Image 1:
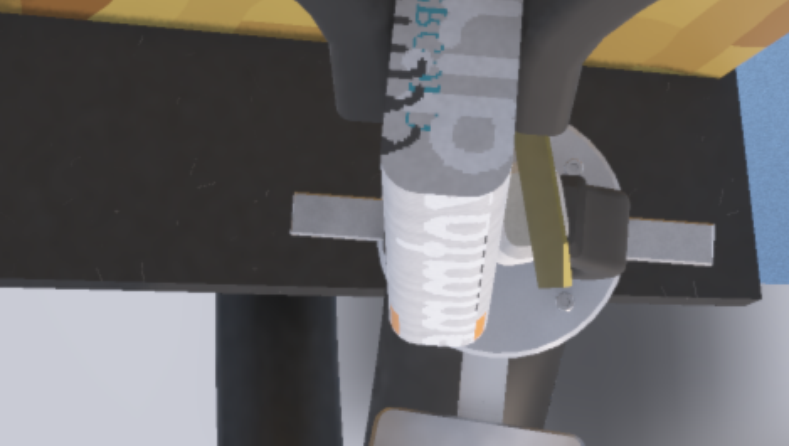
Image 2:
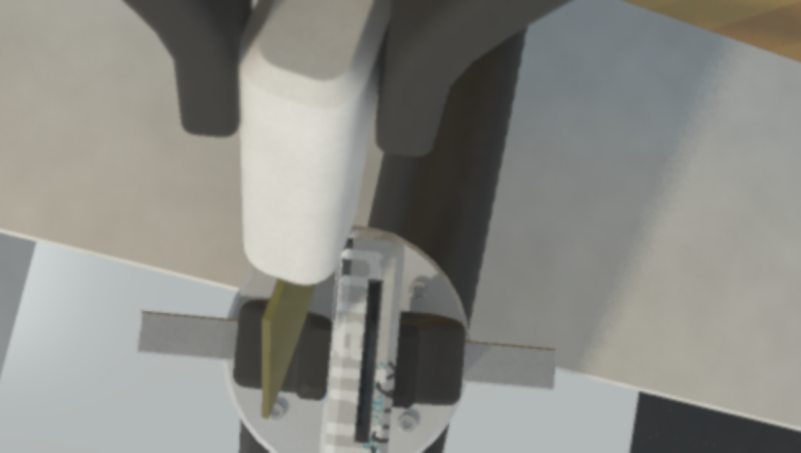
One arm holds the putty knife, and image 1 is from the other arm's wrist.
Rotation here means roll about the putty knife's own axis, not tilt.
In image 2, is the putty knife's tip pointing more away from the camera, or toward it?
away
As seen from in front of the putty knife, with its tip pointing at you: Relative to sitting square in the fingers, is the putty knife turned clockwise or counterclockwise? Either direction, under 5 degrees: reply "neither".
counterclockwise
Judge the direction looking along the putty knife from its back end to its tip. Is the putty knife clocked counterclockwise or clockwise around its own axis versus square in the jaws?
clockwise
